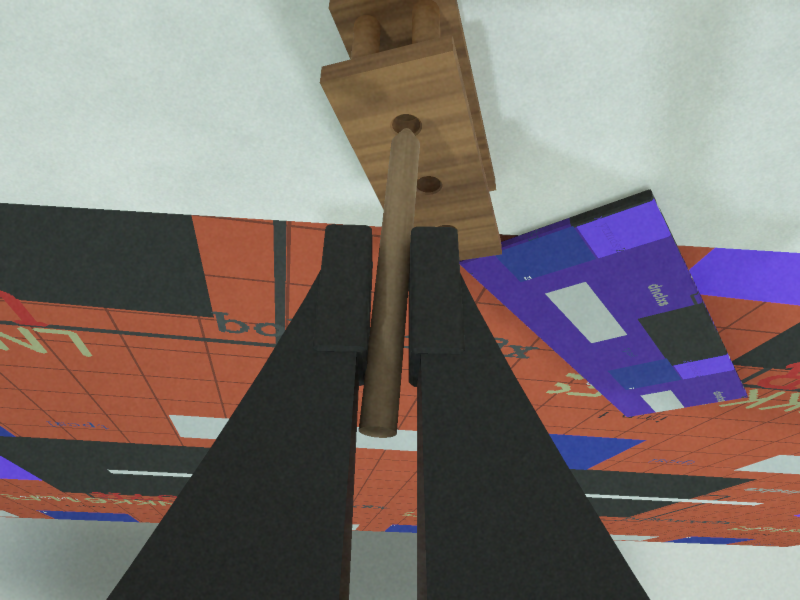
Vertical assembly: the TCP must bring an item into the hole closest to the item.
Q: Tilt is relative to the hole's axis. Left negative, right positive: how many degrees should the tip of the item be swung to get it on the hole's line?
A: -4°
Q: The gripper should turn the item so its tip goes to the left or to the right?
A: So the tip goes to the left.
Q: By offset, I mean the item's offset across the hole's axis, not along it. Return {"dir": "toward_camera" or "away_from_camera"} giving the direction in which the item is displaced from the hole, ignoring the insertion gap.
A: {"dir": "toward_camera"}
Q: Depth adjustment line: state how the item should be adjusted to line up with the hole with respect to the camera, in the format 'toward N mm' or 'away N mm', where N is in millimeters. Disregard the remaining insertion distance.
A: away 5 mm
